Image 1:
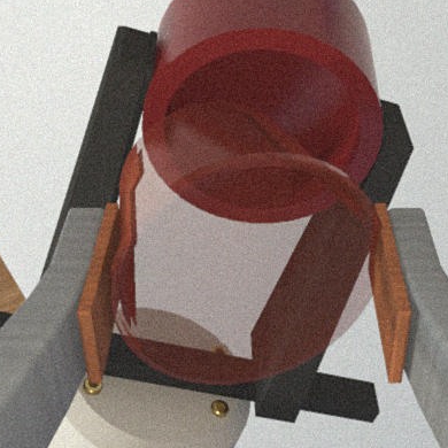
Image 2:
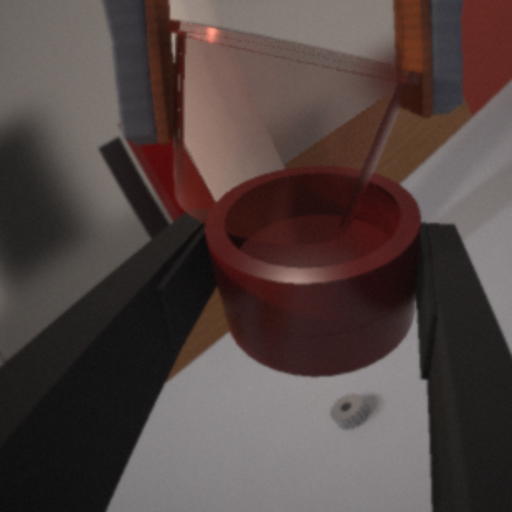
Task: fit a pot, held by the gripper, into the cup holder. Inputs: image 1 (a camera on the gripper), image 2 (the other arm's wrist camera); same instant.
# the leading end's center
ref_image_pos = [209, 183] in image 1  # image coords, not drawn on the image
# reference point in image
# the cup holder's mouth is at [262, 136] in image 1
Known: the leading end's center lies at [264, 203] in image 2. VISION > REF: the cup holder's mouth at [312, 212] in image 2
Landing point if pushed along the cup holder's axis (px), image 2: [268, 234]
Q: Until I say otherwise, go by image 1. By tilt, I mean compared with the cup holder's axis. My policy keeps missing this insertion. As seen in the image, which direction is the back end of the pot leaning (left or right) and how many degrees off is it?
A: Right, 16 degrees
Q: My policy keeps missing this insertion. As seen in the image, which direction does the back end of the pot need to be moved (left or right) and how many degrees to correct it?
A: Left, 16 degrees
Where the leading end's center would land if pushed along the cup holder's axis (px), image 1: [211, 159]
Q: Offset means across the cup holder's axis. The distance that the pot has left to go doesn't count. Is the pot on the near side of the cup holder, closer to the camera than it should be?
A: No
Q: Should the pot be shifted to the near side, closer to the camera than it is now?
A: Yes
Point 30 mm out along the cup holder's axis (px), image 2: [303, 77]
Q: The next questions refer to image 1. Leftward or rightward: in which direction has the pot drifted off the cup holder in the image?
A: Leftward
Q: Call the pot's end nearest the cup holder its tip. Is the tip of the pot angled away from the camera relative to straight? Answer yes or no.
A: yes
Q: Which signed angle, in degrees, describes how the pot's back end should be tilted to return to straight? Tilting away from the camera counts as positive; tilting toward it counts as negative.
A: +9°
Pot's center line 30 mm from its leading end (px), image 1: [251, 277]
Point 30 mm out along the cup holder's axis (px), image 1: [261, 244]
